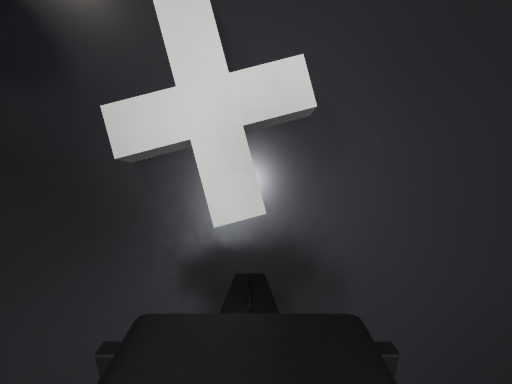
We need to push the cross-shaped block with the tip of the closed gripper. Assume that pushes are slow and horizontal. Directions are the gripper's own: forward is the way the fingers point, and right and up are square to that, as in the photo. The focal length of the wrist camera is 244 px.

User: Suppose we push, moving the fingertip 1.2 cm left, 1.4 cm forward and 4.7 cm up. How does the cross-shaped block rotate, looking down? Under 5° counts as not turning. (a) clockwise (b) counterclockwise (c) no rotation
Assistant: c

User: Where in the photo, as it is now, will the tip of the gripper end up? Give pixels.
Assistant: [229, 190]

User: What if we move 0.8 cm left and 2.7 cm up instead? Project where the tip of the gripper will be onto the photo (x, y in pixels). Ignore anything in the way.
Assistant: [234, 236]

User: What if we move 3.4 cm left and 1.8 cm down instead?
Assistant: [189, 308]
